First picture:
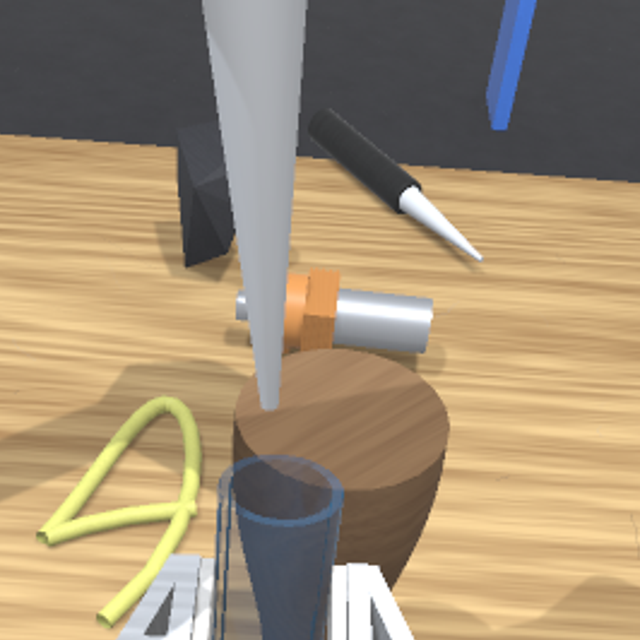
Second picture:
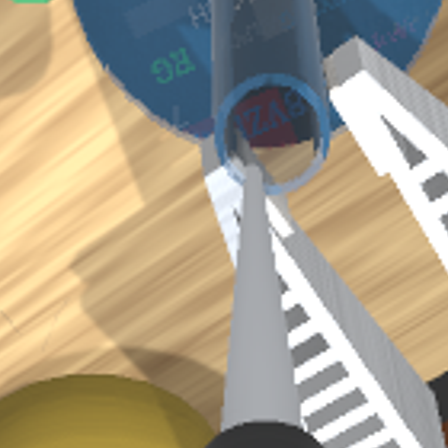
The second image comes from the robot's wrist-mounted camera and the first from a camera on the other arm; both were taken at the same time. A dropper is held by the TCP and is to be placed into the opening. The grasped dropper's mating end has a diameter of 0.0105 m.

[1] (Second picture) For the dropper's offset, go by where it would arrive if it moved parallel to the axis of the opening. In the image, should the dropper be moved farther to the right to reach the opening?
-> Yes

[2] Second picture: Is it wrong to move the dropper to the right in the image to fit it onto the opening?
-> No

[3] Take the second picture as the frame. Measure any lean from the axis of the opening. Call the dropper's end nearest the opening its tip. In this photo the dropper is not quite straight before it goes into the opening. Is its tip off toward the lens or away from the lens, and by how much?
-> Toward the lens, 10°

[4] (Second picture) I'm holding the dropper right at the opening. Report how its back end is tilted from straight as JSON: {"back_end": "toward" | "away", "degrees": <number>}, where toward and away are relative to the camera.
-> {"back_end": "away", "degrees": 10}
